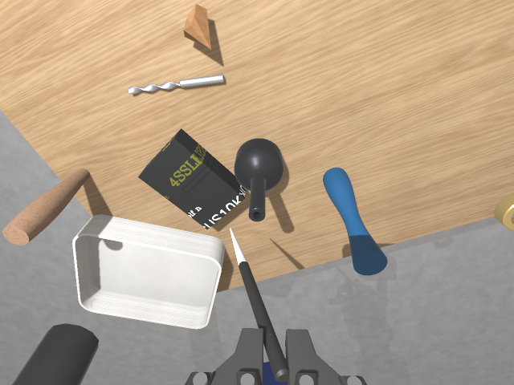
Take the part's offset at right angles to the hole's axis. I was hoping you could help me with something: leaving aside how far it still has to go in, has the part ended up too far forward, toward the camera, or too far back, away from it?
back

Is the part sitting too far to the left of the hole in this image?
Yes

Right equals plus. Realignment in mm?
17.6 mm

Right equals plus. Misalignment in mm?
-17.6 mm

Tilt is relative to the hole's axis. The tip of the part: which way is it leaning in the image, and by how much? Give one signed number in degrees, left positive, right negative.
13°

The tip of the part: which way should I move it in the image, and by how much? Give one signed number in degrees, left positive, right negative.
-13°

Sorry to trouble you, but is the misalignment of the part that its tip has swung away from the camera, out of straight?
Yes

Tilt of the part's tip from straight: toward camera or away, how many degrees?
Away, 15°
